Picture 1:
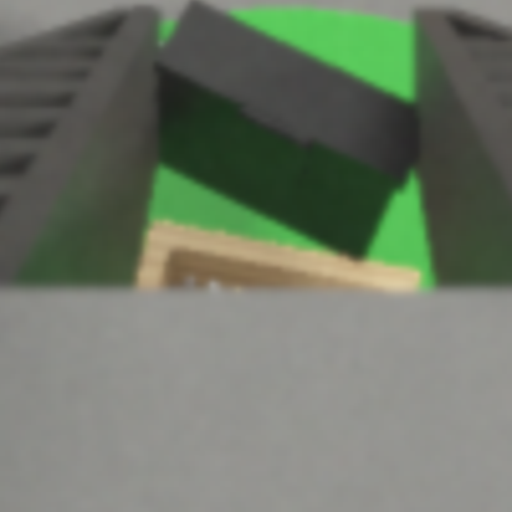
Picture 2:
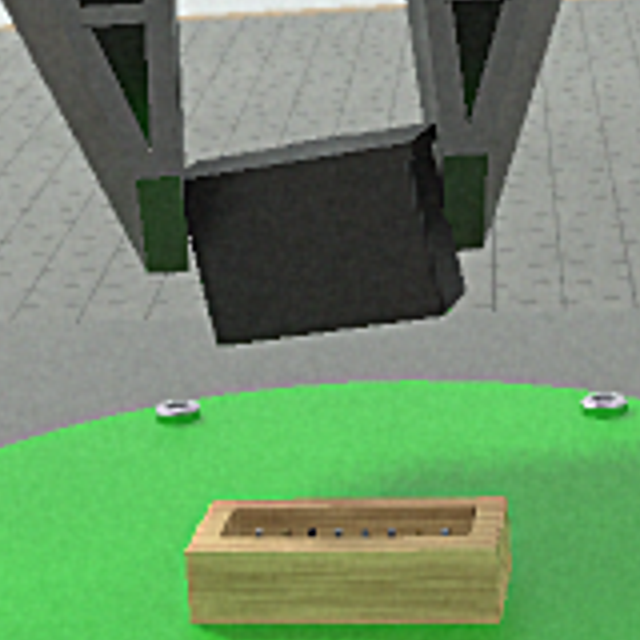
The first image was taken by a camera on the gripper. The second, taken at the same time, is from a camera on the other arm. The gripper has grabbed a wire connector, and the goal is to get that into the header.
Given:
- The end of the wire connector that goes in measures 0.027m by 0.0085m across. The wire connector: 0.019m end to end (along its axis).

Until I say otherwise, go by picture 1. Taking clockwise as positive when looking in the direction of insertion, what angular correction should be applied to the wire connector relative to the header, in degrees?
-12°
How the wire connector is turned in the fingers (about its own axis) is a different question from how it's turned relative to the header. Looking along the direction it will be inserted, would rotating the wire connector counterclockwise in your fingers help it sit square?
Yes
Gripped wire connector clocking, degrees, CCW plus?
-23°
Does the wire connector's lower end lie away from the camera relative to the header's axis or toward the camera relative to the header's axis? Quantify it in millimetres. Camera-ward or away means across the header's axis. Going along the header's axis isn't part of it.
2.1 mm away
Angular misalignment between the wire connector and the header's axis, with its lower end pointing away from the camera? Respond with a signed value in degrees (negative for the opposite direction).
2
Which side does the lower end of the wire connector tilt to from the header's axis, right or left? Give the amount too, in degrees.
10 degrees left
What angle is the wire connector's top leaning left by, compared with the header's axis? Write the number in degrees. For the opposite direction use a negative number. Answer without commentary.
-10
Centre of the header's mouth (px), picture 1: (271, 303)
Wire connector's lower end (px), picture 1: (265, 180)
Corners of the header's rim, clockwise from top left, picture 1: (169, 245), (391, 288), (379, 363), (149, 317)
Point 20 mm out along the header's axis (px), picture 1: (271, 214)
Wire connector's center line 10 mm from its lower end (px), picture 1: (281, 133)
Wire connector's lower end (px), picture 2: (341, 320)
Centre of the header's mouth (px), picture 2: (348, 521)
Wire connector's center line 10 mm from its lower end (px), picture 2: (319, 232)
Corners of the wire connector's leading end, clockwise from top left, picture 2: (214, 348), (243, 323), (469, 292), (445, 317)
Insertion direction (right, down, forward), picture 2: [0.06, 0.98, 0.17]
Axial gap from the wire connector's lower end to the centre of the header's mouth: 23.6 mm
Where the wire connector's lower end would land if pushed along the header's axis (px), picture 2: (355, 528)
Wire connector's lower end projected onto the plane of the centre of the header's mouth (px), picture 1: (266, 286)
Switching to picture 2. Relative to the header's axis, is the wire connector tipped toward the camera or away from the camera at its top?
Away
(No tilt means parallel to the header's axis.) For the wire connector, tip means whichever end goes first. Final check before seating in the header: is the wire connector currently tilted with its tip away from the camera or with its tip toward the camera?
It is tilted with its tip 2° toward the camera.
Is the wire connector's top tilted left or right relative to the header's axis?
Left
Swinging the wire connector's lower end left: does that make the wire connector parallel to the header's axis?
Yes
